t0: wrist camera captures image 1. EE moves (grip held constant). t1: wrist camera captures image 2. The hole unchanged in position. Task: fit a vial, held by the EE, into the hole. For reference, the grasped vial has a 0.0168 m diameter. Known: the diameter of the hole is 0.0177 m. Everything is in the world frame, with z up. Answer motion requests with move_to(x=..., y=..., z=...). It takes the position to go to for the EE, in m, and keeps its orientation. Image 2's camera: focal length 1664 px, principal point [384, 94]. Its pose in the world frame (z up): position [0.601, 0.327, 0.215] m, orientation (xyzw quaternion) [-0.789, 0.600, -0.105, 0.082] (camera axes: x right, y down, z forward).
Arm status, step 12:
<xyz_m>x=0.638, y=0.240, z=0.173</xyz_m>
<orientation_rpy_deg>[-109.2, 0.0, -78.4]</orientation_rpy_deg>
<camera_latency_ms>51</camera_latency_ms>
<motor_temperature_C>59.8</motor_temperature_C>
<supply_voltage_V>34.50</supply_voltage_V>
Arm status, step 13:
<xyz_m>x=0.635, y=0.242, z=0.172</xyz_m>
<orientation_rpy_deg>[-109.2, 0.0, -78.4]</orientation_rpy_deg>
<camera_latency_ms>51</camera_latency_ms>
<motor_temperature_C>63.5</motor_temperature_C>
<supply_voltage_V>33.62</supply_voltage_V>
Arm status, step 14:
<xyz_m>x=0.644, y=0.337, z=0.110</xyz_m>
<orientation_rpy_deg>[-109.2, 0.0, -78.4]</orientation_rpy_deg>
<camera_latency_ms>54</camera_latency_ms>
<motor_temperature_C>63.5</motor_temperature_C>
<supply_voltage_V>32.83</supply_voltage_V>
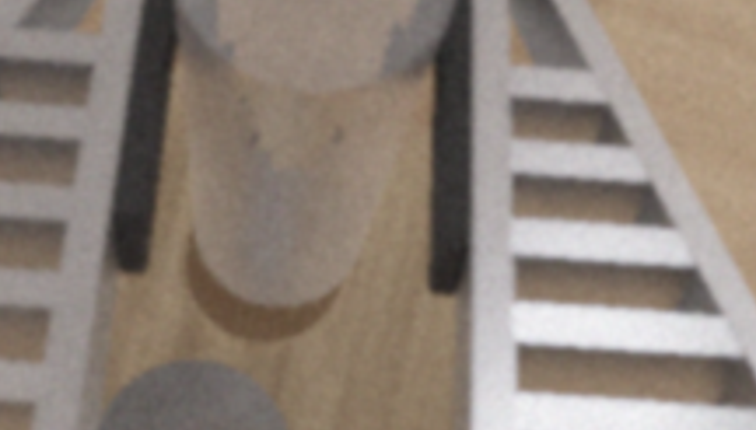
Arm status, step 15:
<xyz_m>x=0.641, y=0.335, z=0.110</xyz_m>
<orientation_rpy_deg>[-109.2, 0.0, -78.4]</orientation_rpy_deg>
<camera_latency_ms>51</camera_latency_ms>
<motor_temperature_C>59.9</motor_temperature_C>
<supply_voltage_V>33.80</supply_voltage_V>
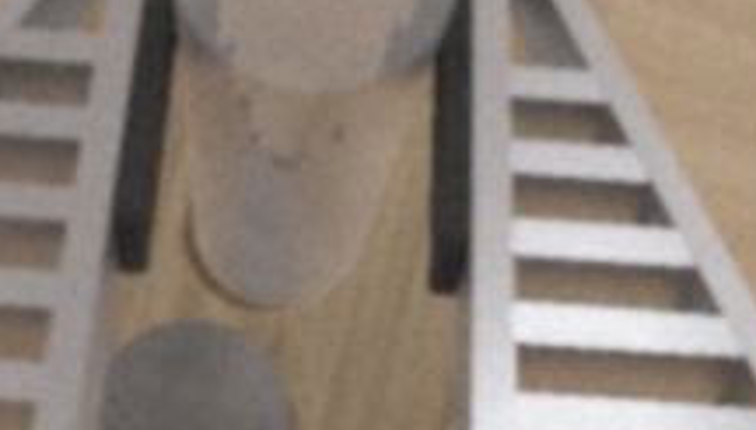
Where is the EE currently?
x=0.641, y=0.335, z=0.110
